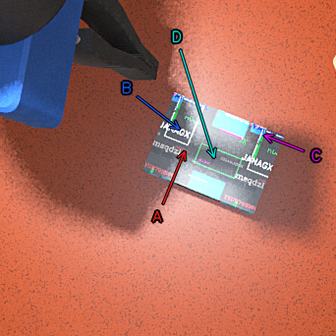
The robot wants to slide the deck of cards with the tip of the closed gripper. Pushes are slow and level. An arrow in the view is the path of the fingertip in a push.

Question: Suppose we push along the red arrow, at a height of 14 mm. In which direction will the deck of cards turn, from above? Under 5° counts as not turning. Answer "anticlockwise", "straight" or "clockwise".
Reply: clockwise
